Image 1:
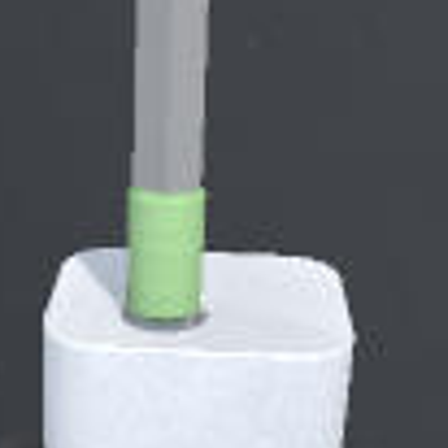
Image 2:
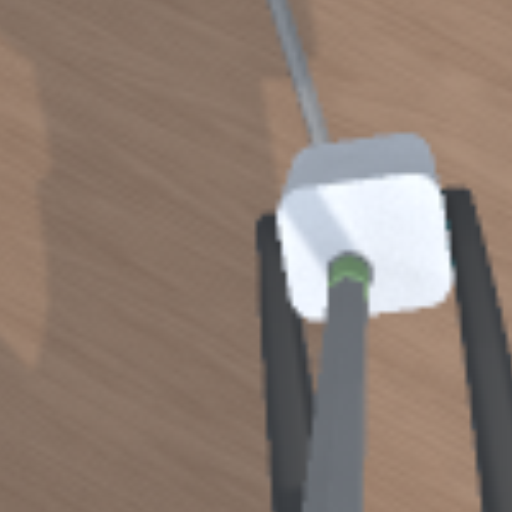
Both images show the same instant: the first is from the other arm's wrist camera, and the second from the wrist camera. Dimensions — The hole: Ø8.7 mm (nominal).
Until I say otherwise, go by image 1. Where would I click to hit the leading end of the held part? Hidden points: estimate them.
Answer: [163, 311]

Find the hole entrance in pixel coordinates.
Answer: [163, 313]

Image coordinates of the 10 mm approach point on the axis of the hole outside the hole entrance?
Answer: [166, 222]

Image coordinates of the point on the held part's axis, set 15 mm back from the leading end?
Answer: [167, 173]

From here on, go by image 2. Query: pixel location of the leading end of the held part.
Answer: [349, 274]

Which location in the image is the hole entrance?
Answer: [349, 274]

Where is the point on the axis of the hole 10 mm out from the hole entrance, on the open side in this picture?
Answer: [348, 288]

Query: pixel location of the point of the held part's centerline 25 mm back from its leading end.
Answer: [347, 312]

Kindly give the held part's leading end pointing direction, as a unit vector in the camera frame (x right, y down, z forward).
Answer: [0.06, -0.32, 0.94]

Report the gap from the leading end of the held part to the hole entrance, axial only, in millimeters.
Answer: 0.1

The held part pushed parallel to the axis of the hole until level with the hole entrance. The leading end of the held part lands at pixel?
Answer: [349, 274]

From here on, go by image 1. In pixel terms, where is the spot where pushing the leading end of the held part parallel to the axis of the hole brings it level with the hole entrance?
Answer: [163, 313]

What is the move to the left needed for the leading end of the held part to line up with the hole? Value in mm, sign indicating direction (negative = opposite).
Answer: 0.0

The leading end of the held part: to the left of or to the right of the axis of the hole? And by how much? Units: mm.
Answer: 0.0 mm

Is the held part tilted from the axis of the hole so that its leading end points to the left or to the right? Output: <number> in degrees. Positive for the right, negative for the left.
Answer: 0
